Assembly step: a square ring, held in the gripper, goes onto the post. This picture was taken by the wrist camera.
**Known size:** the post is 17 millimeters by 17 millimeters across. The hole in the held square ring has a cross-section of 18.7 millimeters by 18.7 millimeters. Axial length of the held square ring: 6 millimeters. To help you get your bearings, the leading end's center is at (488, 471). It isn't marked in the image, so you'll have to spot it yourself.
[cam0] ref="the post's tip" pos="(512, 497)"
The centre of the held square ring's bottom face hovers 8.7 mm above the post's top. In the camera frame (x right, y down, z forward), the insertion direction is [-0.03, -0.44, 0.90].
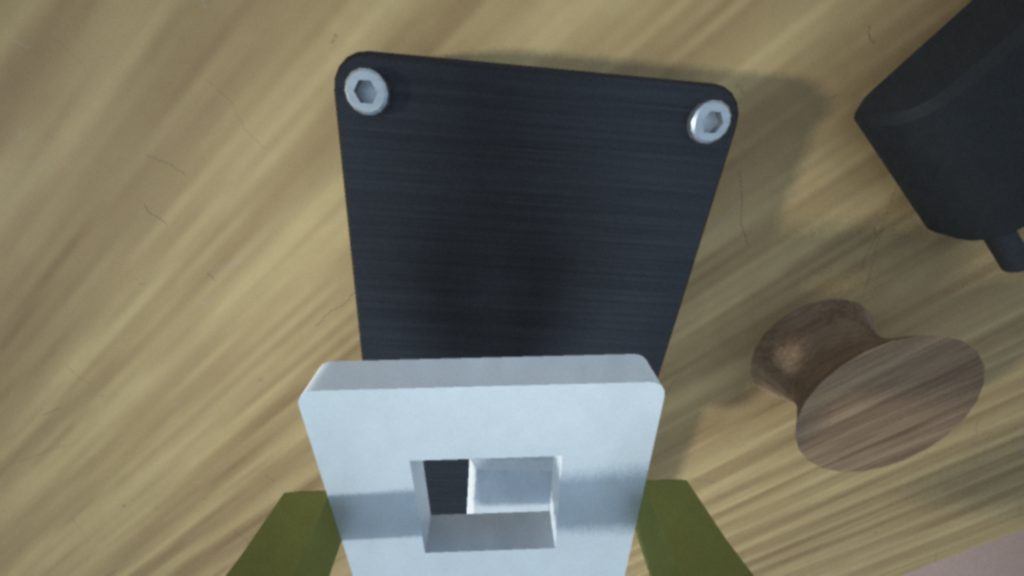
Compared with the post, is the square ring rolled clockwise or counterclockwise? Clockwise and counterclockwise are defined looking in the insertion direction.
counterclockwise

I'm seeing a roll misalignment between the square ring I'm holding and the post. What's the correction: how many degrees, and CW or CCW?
5° CW

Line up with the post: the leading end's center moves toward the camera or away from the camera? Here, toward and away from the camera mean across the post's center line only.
away

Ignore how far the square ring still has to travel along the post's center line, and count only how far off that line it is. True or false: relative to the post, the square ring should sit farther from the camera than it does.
True

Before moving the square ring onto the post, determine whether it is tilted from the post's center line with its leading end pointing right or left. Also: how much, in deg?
0°

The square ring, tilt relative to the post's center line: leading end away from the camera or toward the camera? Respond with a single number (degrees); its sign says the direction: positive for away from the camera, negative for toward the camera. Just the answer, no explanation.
0

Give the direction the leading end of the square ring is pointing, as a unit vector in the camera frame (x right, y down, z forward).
[-0.03, -0.44, 0.90]

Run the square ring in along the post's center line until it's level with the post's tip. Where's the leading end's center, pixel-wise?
(489, 426)

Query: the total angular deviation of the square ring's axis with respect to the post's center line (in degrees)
0°
